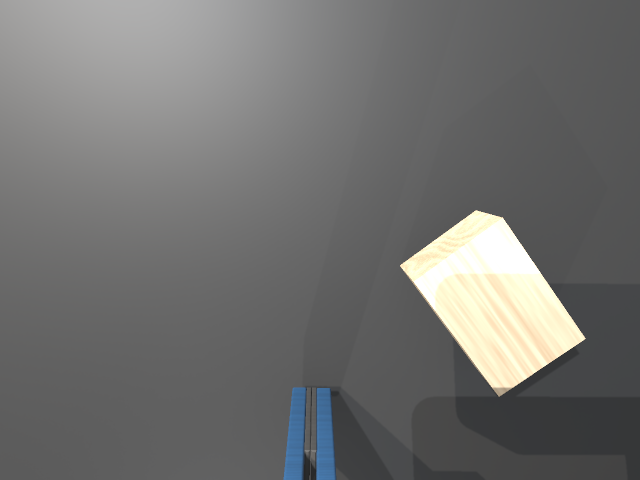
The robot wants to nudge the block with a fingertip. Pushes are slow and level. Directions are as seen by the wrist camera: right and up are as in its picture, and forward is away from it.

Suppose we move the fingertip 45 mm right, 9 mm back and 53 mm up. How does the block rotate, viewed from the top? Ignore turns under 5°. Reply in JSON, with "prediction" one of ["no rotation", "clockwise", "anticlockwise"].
{"prediction": "clockwise"}

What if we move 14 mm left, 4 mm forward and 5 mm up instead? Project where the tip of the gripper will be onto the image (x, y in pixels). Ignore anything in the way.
(265, 391)
